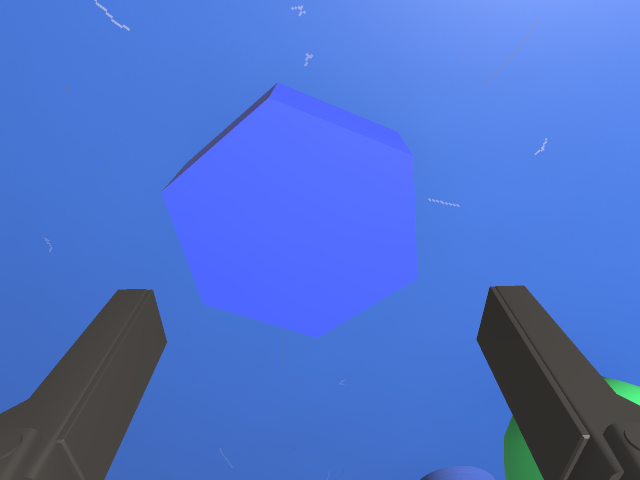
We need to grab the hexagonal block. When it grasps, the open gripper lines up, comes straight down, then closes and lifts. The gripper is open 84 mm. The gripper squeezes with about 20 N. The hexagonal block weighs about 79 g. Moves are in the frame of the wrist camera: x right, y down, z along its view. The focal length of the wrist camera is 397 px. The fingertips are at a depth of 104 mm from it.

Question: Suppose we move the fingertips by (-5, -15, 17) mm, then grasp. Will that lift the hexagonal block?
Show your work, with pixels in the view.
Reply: Open fingertips: (165, 256) and (441, 253)
Their height above the table: 18 mm
Way in: clear.
The fingers overlap it by 5 mm from their tips.
Width at the pads: 68 mm
Once gripped, the pads press on it head-on.
Weight: about 79 g
Center of mass: (299, 219), 9 mm horizontally from the middle of where it's gripped
The pads can hold that.
Answer: Yes
